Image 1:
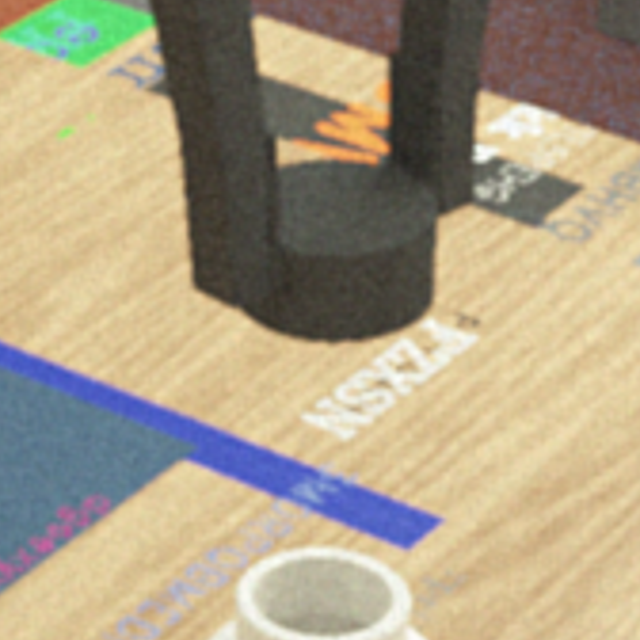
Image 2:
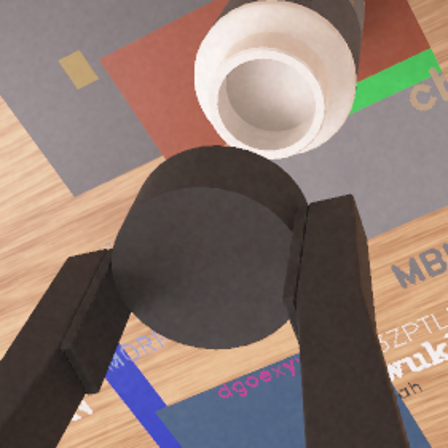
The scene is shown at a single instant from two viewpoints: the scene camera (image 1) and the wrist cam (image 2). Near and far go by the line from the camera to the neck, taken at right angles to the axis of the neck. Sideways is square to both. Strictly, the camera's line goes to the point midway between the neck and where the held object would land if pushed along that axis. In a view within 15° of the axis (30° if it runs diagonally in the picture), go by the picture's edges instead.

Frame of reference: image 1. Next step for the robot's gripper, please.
It's lined up and straight, so slide it straight on.
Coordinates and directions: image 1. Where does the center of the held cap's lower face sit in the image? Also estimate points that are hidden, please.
(334, 293)
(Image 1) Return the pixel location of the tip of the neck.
(322, 596)
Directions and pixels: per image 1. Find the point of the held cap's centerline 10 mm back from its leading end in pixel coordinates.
(334, 241)
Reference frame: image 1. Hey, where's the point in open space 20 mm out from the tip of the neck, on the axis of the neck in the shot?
(326, 503)
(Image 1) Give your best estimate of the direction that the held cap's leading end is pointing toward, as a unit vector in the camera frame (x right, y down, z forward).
[-0.01, 0.81, 0.59]
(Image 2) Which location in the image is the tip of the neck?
(266, 105)
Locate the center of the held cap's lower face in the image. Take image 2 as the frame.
(224, 224)
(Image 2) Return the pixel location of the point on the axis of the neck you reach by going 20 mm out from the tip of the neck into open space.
(255, 136)
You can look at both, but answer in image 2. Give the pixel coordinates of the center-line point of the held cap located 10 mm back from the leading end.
(215, 252)
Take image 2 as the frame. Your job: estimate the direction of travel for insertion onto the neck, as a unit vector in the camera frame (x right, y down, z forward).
[0.02, -0.42, 0.91]
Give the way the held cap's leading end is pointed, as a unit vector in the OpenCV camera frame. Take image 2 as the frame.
[0.00, -0.45, 0.90]
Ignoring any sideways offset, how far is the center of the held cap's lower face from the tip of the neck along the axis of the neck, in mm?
62.6 mm
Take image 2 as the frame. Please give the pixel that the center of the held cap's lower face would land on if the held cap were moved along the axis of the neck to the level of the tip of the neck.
(267, 105)
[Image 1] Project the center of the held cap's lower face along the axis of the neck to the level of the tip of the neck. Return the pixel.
(321, 596)
